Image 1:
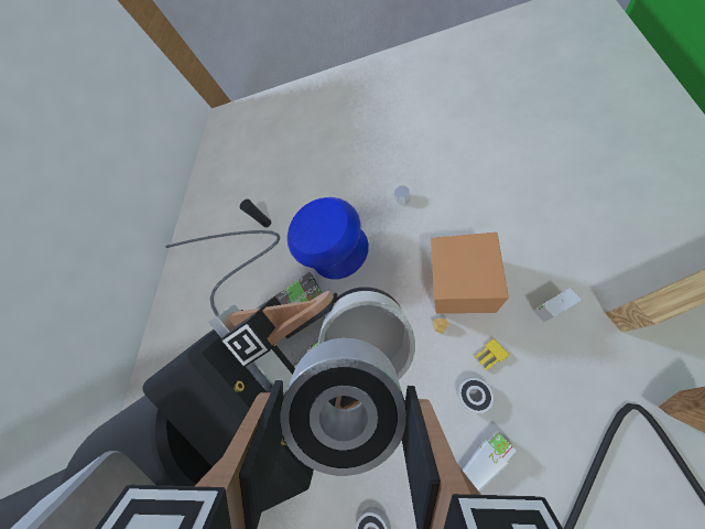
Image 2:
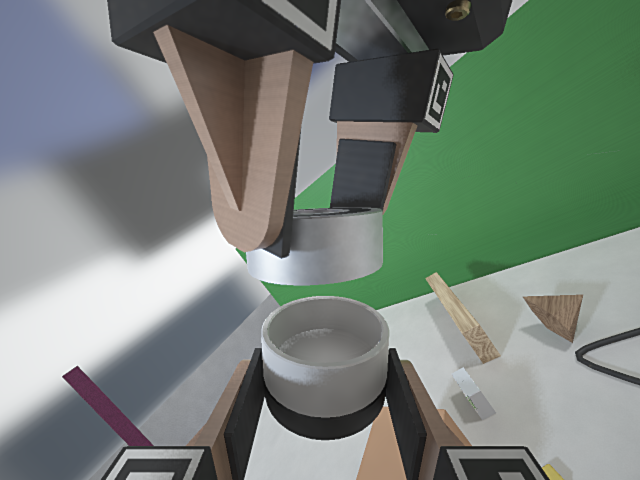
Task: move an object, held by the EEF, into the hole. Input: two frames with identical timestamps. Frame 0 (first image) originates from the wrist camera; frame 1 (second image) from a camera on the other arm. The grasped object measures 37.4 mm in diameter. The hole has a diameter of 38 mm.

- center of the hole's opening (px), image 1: (366, 347)
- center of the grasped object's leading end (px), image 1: (345, 390)
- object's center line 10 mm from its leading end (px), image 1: (344, 409)
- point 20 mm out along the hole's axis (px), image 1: (369, 374)
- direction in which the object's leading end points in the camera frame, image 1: [-0.02, -0.10, 0.99]
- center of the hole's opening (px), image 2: (325, 322)
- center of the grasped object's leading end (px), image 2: (315, 261)
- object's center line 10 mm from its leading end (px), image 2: (314, 226)
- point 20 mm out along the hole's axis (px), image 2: (325, 266)
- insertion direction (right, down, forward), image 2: [0.00, 0.98, 0.20]
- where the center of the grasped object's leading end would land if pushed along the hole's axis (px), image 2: (316, 338)
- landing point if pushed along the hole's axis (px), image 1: (346, 354)
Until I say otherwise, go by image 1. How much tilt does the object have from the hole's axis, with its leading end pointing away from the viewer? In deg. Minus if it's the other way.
3
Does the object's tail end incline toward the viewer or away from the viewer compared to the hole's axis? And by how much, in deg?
3° toward
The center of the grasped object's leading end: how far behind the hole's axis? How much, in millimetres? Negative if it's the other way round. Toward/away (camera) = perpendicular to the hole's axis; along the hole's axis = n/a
3
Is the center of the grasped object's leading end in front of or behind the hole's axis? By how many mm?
3 mm behind
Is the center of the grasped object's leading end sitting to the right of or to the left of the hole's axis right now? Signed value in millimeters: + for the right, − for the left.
-9
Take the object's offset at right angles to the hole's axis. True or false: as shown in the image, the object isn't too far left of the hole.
False
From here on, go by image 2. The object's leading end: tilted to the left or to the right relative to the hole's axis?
right
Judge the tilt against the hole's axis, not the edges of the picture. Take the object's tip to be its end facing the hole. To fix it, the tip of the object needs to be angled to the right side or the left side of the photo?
It needs to be angled to the left side.
